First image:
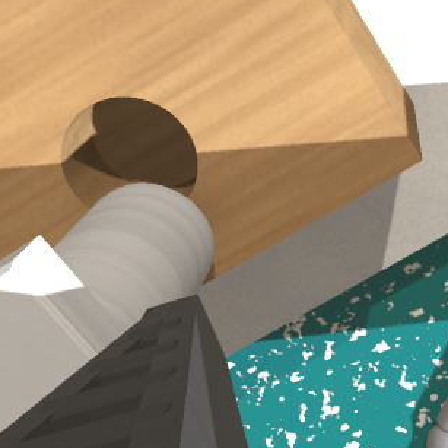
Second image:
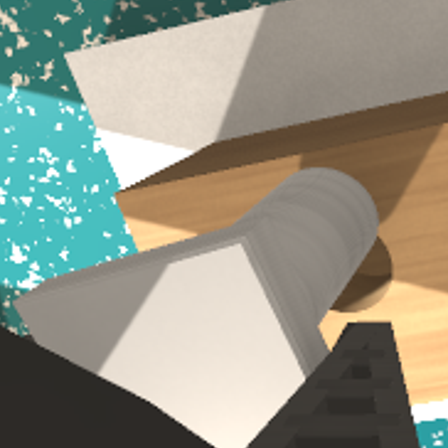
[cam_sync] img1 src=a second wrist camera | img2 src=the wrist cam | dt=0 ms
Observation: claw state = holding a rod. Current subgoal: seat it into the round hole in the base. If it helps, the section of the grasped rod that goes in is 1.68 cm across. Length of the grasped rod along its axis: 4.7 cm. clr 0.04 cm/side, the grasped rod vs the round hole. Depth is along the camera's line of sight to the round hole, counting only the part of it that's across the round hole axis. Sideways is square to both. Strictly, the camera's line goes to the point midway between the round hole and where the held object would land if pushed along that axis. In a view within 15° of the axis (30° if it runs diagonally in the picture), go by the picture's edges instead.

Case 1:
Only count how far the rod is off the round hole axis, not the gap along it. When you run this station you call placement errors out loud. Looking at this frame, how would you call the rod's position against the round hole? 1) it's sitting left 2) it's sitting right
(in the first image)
2

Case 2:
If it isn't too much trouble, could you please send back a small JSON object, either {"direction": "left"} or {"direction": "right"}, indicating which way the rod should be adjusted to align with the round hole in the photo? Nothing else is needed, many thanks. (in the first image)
{"direction": "left"}

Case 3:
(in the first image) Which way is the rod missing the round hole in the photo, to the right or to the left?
It's missing it to the right.

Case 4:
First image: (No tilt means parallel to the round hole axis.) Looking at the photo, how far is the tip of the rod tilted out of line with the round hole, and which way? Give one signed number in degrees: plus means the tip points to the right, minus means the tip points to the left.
4°

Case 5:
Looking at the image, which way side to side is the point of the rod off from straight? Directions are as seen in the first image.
Right

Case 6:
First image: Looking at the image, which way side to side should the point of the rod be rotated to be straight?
Left

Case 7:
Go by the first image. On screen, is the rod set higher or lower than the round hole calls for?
lower

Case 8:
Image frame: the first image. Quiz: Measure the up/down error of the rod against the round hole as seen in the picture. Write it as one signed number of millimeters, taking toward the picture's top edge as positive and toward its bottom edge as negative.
-9.8 mm

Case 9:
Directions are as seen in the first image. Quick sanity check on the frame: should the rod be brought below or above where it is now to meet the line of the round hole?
Above
